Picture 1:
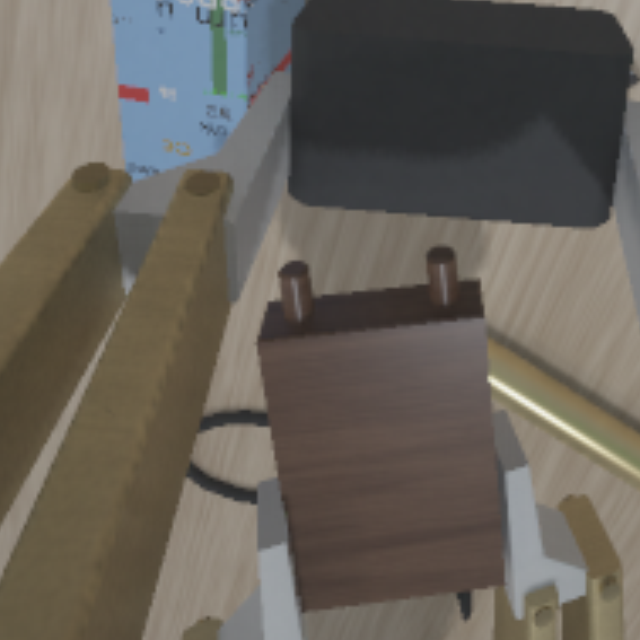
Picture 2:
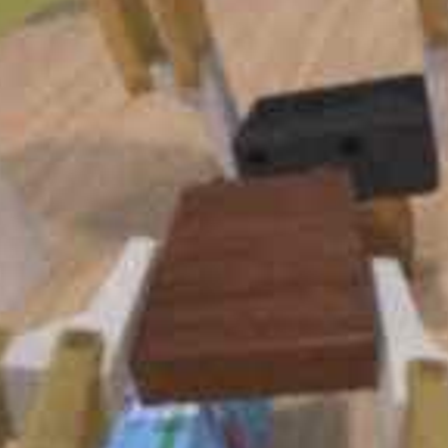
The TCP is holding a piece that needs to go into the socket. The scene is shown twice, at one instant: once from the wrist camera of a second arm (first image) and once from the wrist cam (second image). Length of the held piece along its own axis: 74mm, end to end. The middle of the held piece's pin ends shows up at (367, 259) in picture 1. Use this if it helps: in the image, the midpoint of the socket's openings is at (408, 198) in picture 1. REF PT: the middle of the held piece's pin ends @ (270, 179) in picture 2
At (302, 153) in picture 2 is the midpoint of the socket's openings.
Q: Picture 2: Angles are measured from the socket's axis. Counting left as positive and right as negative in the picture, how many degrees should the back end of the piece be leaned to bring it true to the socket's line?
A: 7°
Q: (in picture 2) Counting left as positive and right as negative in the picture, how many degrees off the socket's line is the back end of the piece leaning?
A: -7°
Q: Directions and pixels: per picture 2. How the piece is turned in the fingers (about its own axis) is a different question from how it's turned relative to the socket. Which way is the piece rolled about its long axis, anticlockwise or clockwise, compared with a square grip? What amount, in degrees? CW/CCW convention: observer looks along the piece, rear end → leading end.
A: 12° anticlockwise
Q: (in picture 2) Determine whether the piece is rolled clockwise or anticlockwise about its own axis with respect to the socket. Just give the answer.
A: clockwise
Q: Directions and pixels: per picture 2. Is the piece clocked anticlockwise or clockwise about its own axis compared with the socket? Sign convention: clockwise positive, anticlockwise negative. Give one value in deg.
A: 5
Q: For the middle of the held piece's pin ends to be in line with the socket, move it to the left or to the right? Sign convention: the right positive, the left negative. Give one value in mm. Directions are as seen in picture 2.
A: 5.8
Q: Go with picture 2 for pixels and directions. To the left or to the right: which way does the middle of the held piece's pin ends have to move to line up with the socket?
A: right
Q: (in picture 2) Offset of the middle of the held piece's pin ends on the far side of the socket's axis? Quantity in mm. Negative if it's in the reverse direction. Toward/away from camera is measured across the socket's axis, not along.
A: 3.4
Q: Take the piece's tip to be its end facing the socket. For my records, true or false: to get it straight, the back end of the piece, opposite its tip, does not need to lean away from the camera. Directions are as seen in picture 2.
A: False
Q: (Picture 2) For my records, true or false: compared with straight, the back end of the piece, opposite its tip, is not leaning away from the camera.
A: True
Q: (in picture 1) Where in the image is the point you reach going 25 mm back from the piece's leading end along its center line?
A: (380, 374)
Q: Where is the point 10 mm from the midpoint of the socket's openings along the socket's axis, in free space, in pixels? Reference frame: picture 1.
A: (405, 247)
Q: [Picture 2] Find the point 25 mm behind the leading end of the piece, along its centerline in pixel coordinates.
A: (266, 227)
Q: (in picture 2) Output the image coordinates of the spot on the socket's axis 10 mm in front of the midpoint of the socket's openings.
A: (297, 170)
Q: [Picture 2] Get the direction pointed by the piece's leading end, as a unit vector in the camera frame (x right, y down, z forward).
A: [0.03, -0.41, 0.91]
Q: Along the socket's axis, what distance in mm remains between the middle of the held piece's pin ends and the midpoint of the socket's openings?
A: 13.3 mm
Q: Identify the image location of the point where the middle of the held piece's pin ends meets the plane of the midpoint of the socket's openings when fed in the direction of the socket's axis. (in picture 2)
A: (279, 156)
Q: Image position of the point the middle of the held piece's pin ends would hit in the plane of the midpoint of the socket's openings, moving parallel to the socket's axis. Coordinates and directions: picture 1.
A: (370, 195)
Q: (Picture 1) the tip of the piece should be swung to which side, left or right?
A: right
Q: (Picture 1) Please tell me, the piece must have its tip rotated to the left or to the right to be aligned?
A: To the right.
